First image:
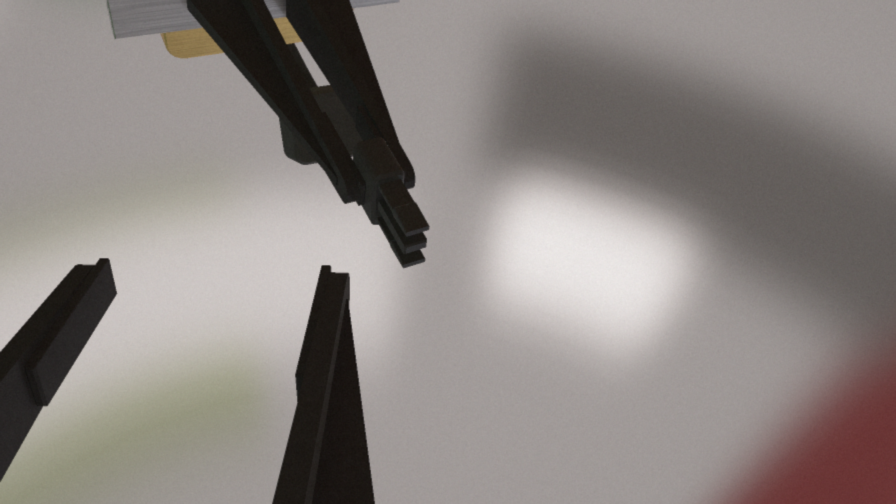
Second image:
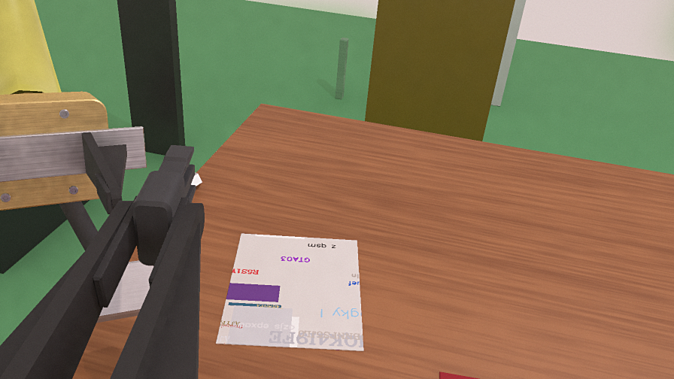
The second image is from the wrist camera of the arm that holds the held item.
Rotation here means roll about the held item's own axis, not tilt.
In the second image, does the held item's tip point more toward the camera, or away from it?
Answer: Away
